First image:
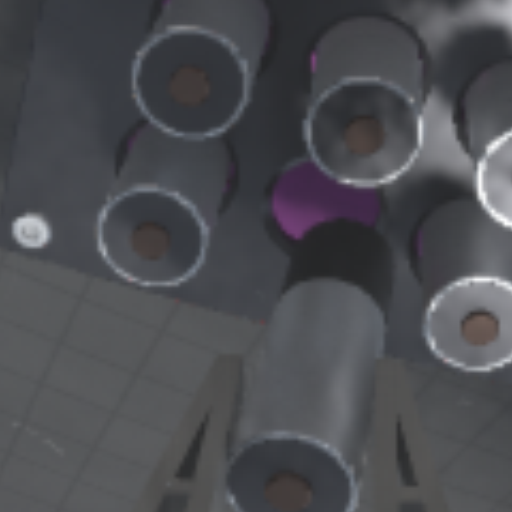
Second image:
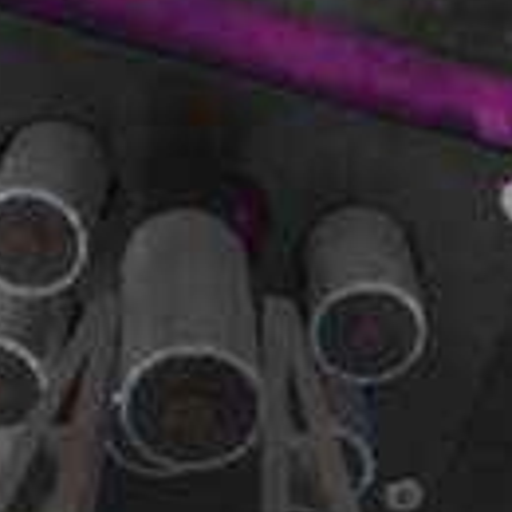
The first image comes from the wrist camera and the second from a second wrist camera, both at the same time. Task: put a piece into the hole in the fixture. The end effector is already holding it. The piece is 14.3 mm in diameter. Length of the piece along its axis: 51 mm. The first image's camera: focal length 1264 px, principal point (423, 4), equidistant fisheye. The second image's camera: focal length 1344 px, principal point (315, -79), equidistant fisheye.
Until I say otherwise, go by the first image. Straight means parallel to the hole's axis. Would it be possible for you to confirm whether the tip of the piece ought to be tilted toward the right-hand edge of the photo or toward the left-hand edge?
It ought to be tilted toward the left-hand edge.

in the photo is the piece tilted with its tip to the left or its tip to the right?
right

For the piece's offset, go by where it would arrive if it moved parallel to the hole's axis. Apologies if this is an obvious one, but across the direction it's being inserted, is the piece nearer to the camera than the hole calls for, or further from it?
further

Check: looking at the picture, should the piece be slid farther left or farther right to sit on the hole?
Farther left

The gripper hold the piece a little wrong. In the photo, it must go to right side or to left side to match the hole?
Left side

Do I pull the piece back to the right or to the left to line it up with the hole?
left
